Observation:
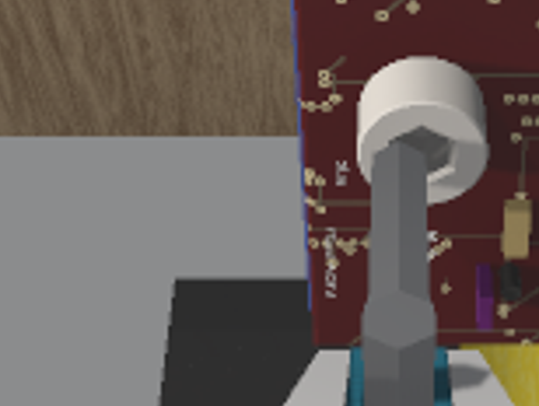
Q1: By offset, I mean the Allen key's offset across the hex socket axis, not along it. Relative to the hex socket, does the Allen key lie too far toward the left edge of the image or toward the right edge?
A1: It lies too far toward the left edge.
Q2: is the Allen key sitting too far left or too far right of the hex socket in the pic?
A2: too far left
